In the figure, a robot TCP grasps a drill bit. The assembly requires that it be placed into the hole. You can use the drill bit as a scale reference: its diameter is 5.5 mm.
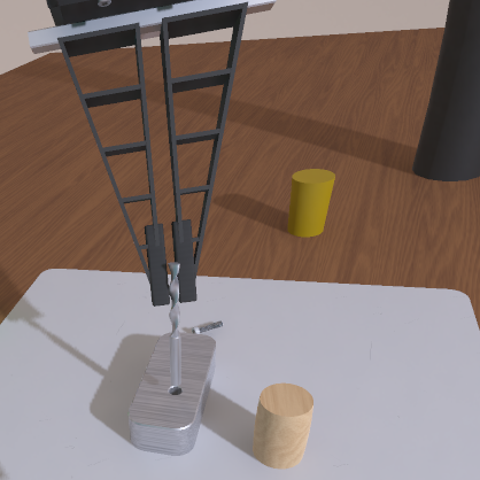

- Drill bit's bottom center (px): (175, 383)
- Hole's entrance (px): (175, 390)
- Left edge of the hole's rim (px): (168, 390)
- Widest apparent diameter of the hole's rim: 13 px
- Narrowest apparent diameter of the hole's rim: 8 px
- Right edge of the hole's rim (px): (182, 390)
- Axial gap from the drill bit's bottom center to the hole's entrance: 8.6 mm
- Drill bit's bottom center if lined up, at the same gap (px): (175, 378)
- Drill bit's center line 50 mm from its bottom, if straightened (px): (174, 300)
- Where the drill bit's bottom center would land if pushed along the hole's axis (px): (175, 396)
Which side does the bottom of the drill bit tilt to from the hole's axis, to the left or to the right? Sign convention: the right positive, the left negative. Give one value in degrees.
0
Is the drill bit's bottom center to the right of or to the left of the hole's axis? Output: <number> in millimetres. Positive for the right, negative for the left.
0.2
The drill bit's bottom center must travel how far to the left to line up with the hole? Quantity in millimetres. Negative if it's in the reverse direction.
0.2
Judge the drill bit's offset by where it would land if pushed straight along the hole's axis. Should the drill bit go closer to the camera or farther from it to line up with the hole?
Farther
